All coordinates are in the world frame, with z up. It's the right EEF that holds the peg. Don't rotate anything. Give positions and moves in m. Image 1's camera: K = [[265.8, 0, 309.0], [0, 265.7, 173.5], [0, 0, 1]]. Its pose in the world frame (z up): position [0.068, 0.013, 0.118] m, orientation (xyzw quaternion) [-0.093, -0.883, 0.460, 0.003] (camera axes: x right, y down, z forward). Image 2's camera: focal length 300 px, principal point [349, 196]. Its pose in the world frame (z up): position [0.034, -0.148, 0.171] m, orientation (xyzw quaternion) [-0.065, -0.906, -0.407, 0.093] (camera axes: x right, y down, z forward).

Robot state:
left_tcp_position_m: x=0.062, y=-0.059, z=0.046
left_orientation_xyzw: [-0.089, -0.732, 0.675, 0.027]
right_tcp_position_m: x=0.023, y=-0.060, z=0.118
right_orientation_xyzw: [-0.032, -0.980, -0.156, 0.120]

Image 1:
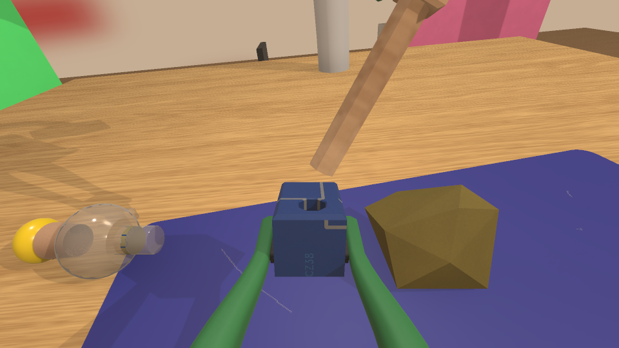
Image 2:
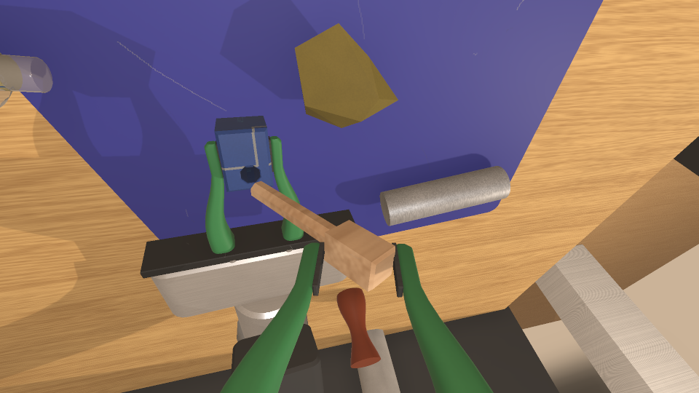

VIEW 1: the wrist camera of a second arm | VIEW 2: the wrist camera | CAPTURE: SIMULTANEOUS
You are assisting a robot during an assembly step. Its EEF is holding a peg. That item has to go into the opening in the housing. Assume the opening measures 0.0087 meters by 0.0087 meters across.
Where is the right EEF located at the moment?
x=0.023, y=-0.060, z=0.118

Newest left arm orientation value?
[-0.089, -0.732, 0.675, 0.027]
